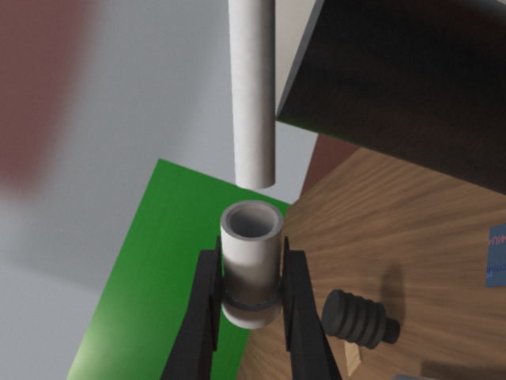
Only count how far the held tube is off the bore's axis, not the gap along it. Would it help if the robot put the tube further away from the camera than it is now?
No
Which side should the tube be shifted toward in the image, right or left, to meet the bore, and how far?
Left, 1 mm
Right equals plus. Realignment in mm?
-1 mm
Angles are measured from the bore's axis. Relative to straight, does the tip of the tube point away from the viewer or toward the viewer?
toward
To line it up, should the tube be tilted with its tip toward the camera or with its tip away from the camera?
Tilt it 16° with its tip away from the camera.
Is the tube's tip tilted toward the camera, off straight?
Yes.
